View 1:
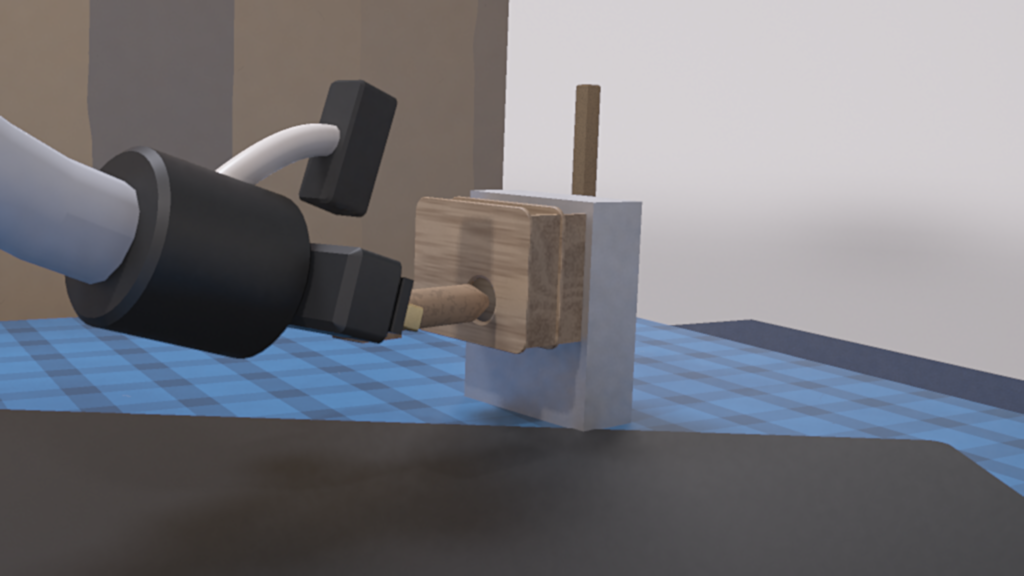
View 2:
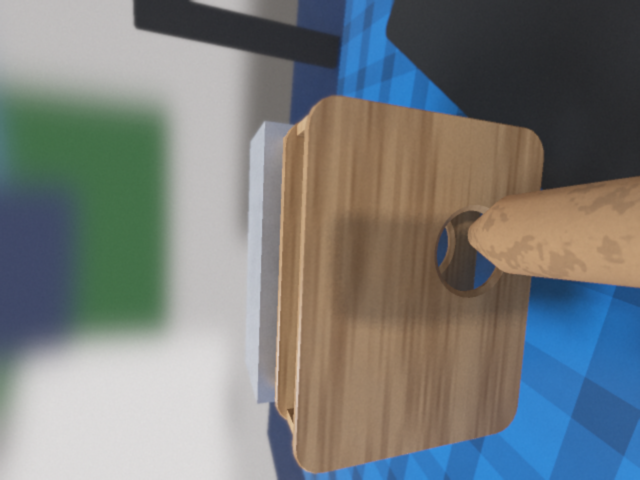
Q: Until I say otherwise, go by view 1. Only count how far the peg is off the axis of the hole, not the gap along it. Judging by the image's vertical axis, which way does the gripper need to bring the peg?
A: Up
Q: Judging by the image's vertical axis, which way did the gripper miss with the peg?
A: Down
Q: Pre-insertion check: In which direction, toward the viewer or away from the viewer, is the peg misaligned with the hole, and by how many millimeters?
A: Toward the viewer, 5 mm
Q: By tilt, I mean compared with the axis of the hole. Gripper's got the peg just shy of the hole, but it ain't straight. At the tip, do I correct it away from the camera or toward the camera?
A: Toward
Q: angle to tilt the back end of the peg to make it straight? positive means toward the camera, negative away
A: -4.5°
